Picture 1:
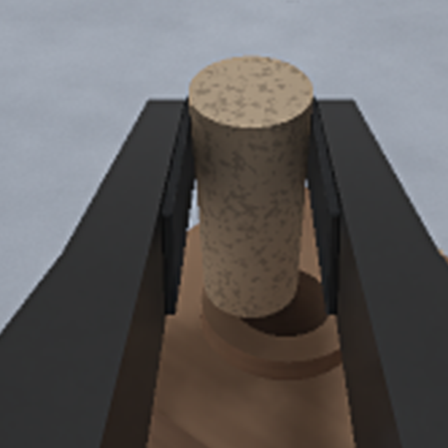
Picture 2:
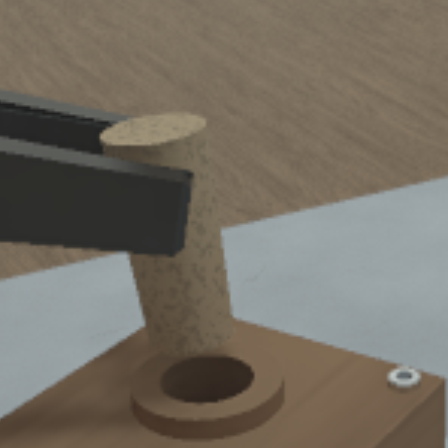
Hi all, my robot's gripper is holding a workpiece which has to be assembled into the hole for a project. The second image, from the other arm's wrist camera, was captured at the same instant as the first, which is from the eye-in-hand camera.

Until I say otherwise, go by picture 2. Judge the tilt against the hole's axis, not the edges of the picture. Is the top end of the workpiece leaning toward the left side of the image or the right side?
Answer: Left side

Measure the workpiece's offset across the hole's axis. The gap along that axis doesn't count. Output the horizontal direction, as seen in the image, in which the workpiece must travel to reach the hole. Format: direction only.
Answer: right

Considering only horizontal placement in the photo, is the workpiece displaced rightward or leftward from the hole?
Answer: It's displaced leftward.

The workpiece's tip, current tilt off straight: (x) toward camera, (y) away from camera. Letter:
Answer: x

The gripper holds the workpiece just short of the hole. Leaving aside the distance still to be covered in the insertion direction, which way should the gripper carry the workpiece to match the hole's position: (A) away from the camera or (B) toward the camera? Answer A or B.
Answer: B
